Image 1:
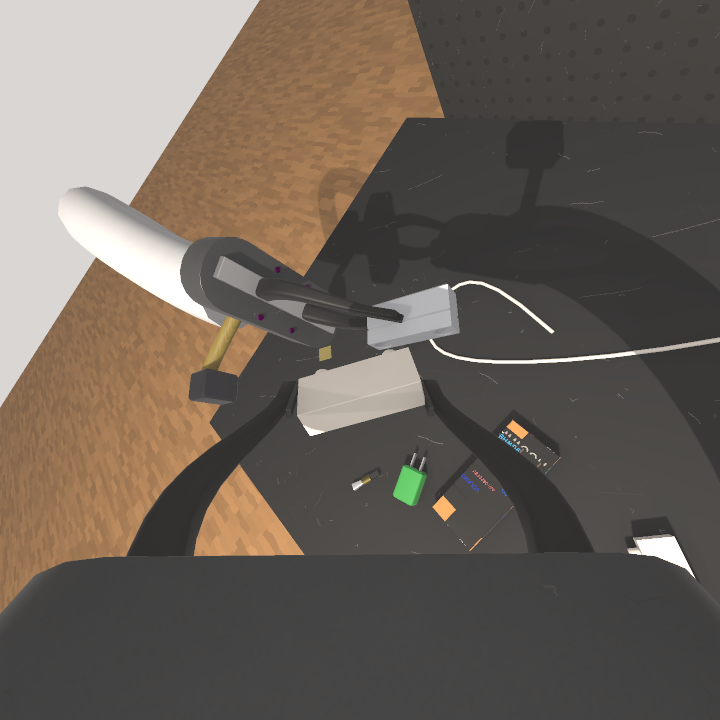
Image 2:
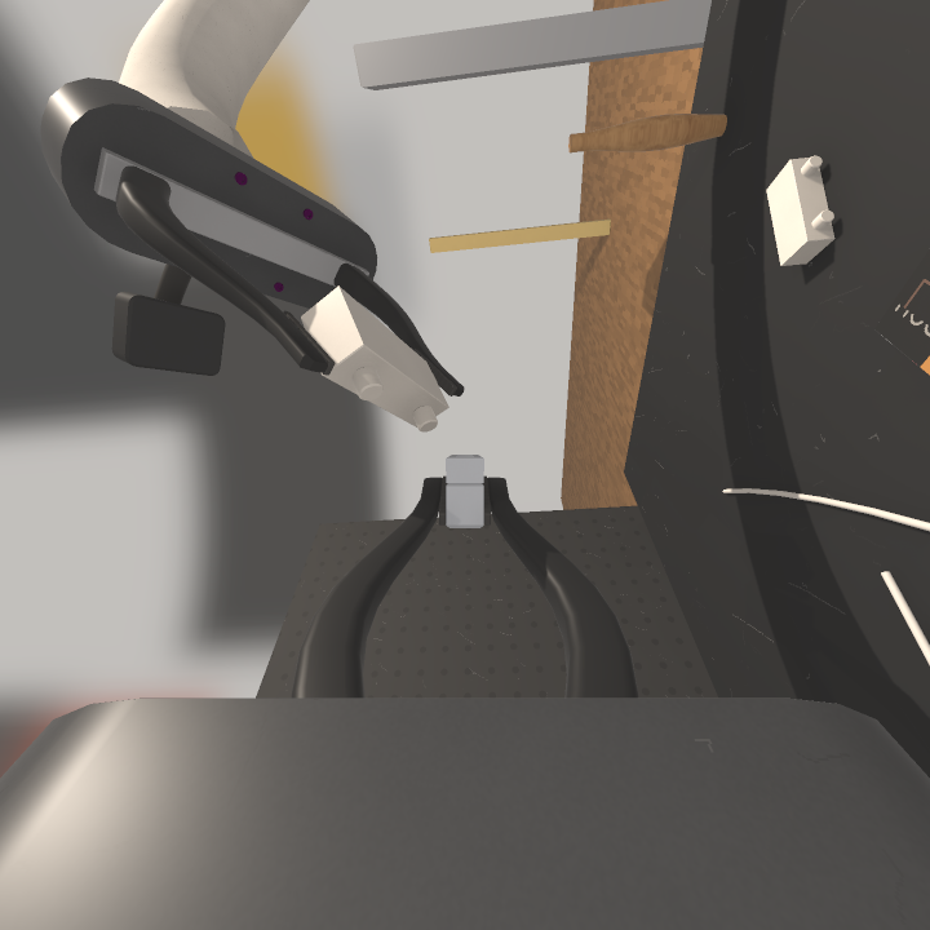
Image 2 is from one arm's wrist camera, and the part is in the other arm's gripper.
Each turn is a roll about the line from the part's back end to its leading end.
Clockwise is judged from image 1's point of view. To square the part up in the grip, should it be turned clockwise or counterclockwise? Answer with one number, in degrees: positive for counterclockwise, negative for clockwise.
-15.4
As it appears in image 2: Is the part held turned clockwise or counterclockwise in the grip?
clockwise
